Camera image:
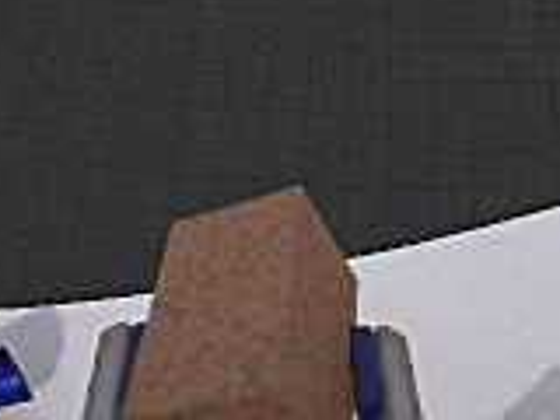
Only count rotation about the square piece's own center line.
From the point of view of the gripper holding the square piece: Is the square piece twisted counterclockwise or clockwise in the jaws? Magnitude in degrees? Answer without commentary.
Counterclockwise, 26 degrees
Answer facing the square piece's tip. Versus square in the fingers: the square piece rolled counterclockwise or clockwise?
Clockwise
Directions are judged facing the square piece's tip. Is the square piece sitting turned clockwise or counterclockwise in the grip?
Clockwise
